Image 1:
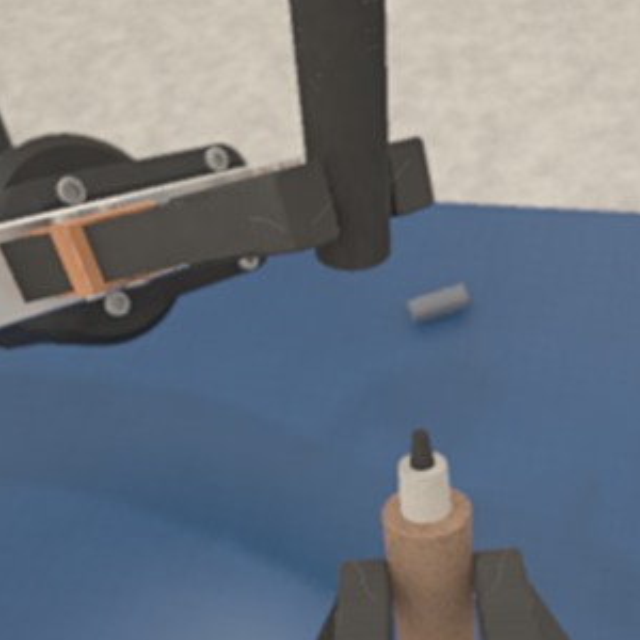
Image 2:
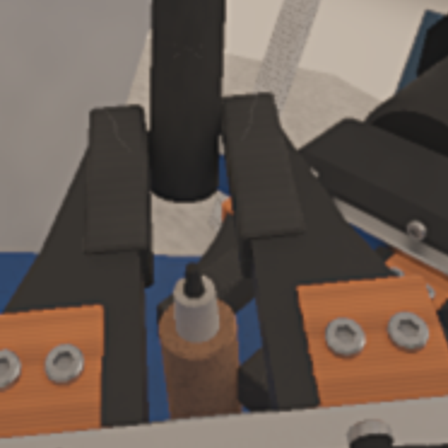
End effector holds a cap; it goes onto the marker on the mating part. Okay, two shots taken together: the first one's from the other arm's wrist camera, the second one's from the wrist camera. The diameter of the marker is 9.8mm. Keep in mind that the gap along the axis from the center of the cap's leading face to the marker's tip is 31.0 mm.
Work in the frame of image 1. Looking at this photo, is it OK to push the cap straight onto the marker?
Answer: Not yet. Tilt the cap's back end 4° left and 13° away from the camera, pivoting on its leading end. Shift the cap 8.4 mm right and 8.3 mm toward the camera. Then guide it straight on.
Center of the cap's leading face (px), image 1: [353, 253]
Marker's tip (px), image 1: [420, 433]
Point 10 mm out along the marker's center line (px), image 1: [415, 383]
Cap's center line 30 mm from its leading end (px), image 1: [340, 48]
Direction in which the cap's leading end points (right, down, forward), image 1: [0.00, 0.70, 0.71]
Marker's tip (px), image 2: [192, 267]
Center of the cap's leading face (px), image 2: [182, 187]
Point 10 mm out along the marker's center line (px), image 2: [188, 230]
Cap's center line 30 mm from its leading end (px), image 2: [188, 25]
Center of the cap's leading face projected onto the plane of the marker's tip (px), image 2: [195, 311]
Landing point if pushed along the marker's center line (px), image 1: [373, 416]

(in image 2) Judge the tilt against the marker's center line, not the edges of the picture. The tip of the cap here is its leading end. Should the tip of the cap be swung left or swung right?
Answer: It should be swung right.

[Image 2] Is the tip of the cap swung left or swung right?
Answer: It's swung left.

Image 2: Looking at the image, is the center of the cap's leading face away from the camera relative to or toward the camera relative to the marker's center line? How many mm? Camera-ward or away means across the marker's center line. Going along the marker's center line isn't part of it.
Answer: Toward, 11.8 mm
